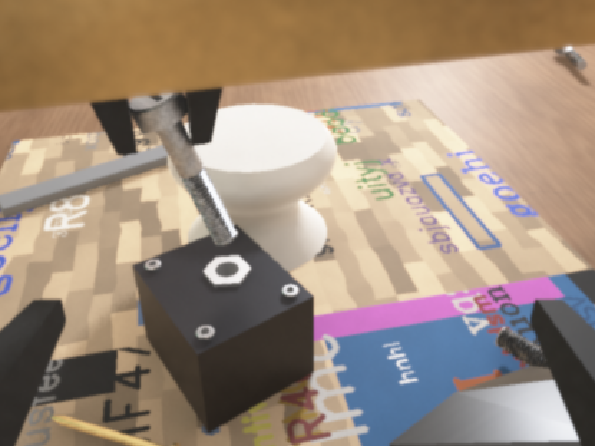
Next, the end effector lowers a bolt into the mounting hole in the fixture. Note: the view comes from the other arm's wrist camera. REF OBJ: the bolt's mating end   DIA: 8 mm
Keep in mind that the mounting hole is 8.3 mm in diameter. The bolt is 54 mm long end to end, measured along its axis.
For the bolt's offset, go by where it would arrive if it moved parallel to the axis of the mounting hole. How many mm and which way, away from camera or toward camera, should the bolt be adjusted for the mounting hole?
4.1 mm away from the camera.
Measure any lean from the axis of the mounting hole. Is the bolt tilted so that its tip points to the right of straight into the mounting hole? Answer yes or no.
yes
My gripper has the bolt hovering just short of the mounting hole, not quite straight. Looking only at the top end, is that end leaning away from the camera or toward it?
Toward the camera.
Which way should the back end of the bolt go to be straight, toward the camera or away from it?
Away from the camera, by 3.1°.
